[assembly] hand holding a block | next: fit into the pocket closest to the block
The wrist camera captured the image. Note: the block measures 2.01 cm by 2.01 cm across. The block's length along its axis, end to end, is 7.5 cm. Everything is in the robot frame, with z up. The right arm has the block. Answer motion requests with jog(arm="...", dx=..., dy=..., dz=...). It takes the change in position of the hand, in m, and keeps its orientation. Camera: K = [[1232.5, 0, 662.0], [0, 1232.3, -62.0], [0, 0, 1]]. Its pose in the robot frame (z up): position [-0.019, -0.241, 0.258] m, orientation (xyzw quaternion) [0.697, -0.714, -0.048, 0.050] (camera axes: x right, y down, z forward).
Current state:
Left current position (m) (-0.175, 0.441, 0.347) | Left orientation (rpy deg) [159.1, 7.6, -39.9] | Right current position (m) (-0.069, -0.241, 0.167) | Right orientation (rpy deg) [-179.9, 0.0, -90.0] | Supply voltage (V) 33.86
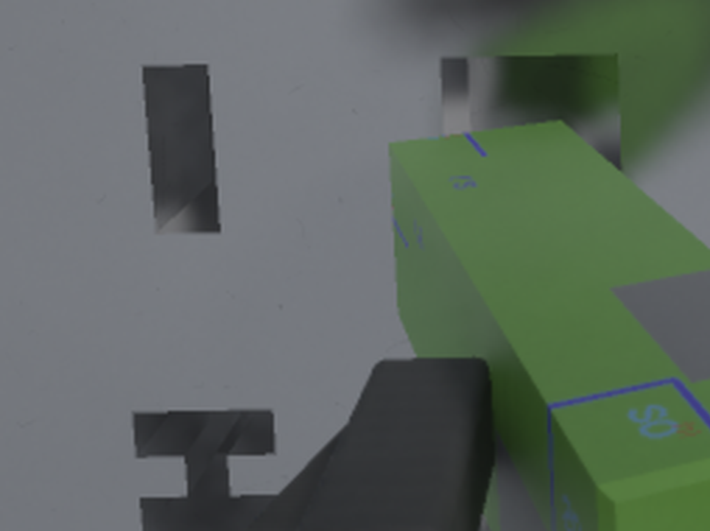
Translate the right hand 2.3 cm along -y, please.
jog(arm="right", dx=0.000, dy=-0.023, dz=0.000)
